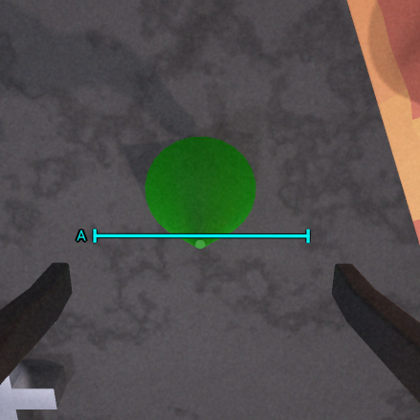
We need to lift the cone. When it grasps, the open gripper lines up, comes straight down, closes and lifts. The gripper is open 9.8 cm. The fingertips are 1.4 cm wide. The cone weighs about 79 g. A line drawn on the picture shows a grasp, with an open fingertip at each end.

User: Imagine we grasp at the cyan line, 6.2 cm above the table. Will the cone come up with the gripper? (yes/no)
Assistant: yes
